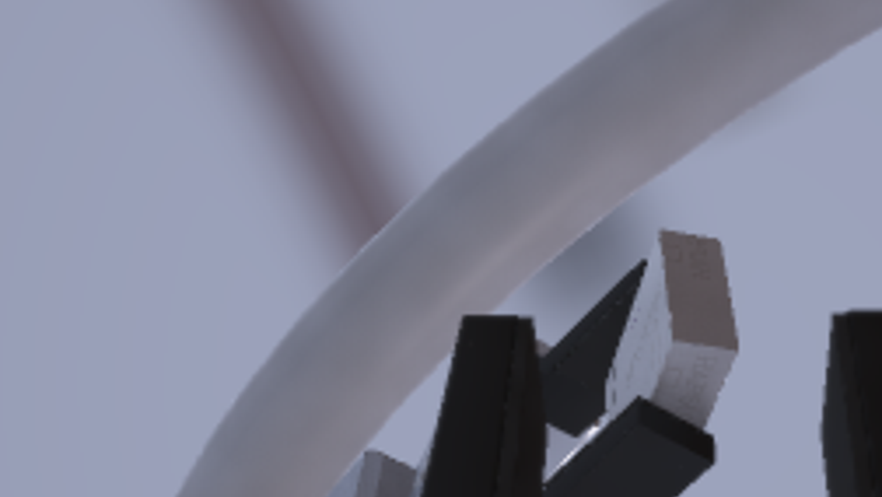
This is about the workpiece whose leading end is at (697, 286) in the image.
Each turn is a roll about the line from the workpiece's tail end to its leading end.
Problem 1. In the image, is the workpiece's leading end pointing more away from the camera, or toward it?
Toward
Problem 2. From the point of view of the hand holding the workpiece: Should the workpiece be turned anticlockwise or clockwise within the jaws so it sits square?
Anticlockwise
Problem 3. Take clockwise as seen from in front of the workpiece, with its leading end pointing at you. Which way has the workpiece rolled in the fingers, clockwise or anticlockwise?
Anticlockwise
